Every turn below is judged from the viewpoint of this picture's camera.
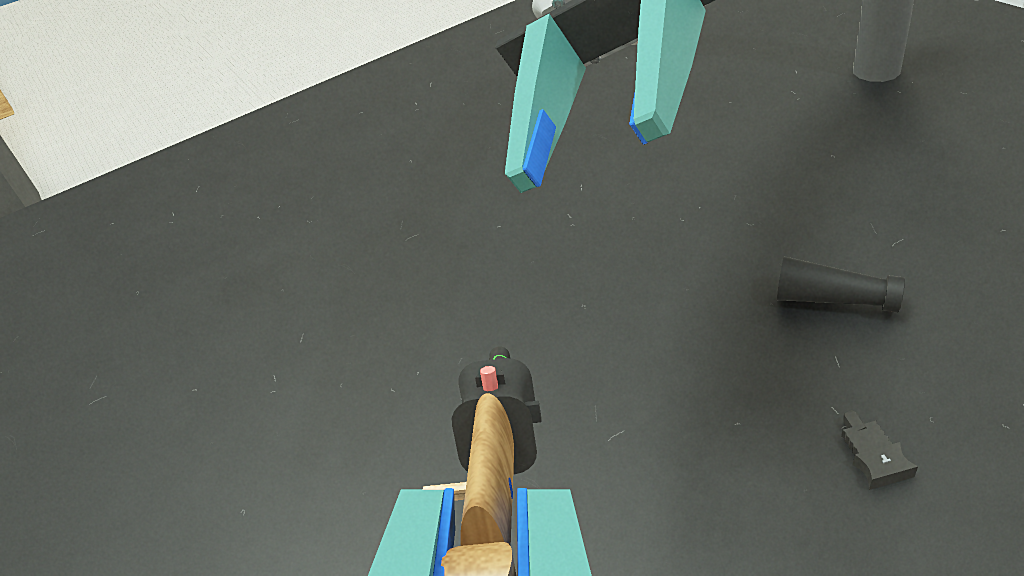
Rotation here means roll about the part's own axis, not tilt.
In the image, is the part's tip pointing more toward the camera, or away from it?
away
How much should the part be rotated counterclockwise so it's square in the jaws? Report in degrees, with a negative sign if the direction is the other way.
-8
